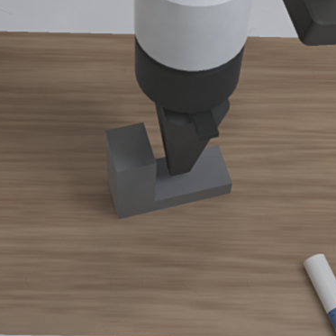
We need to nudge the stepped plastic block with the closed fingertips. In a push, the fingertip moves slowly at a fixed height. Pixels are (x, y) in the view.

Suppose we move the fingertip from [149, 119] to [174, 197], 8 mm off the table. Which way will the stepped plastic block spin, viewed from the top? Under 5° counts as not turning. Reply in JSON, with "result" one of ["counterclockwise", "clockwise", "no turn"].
{"result": "clockwise"}
